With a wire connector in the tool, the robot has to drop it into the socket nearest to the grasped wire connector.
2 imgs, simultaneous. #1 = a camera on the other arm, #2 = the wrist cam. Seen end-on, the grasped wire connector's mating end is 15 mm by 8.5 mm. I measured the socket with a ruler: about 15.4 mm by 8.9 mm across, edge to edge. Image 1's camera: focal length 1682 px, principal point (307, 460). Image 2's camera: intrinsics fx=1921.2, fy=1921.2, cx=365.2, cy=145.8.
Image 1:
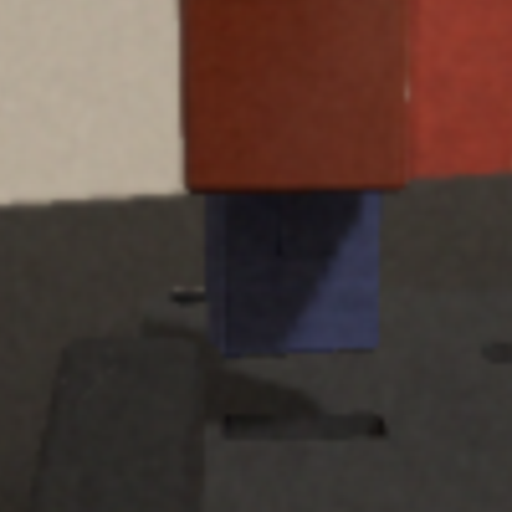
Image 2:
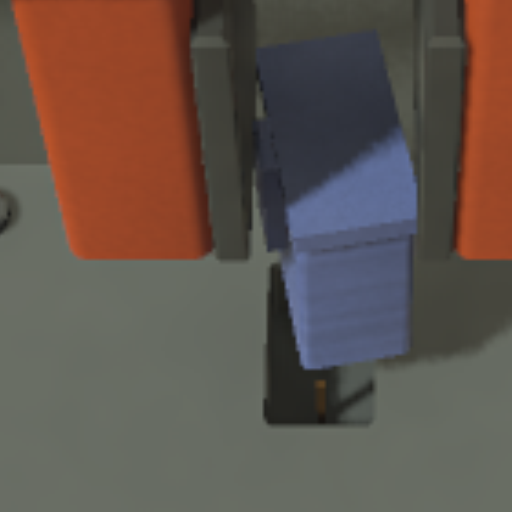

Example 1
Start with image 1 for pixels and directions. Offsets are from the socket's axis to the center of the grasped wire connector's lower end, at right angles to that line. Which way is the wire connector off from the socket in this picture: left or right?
left
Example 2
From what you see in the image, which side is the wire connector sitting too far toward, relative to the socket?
The left
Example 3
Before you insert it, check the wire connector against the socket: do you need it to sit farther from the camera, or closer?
Closer
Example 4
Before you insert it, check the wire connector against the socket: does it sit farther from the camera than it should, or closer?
Farther
